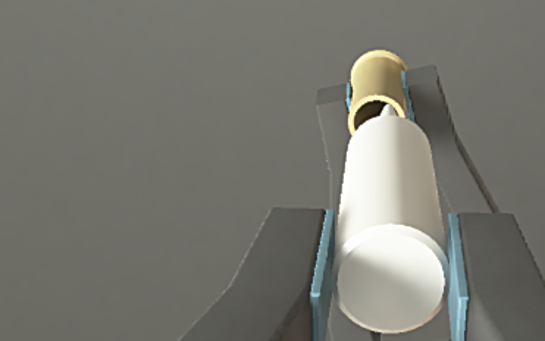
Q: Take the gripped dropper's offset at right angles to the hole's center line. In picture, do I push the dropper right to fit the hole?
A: No
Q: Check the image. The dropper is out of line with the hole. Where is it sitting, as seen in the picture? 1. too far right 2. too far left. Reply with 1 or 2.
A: 1
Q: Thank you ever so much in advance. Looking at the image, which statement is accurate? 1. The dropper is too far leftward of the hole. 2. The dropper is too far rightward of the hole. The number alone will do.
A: 2
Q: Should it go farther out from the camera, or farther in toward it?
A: Farther out from the camera, 7.1 mm.
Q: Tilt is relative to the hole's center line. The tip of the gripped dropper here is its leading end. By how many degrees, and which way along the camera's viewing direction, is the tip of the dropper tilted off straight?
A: 3.8° away from the camera
